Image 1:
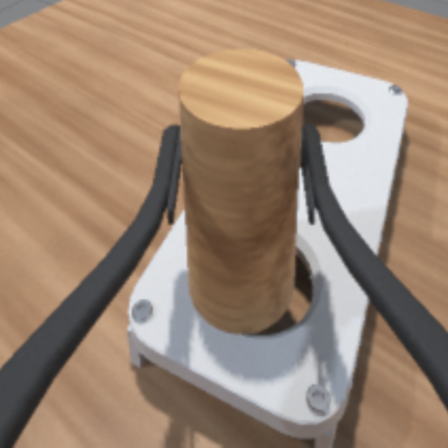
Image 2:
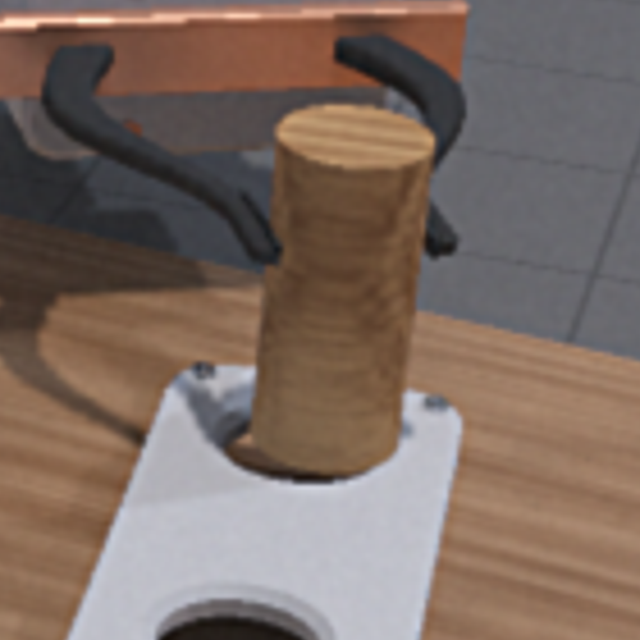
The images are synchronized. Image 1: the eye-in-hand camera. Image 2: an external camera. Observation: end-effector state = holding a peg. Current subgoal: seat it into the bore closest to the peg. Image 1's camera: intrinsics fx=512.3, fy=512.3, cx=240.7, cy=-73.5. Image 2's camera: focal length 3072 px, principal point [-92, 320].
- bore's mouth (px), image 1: [261, 272]
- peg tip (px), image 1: [241, 277]
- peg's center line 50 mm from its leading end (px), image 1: [241, 119]
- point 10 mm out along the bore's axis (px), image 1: [261, 244]
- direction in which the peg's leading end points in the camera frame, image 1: [0.00, 0.94, 0.34]
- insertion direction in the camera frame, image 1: [0.00, 0.94, 0.34]
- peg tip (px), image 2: [324, 436]
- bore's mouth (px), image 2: [298, 441]
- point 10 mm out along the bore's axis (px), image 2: [303, 392]
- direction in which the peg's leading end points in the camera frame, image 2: [-0.03, 0.89, 0.45]
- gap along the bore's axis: 0.2 mm
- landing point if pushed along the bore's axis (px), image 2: [324, 436]
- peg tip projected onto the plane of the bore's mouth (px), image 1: [241, 277]

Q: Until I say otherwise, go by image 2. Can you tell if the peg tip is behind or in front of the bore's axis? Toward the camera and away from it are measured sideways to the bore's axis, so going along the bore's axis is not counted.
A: behind
